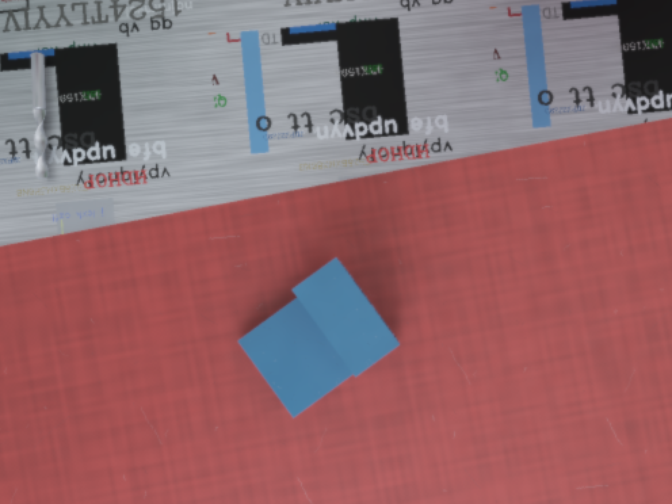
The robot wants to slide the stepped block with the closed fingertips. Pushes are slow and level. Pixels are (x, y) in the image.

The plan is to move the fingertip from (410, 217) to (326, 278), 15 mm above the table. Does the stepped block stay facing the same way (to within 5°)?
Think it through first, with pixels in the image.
In the image, it goes mostly left.
The center of mass is at (336, 326).
The push's line passes above the center of mass.
Pushing left, above the center of mass, turns it counterclockwise.
Answer: No.
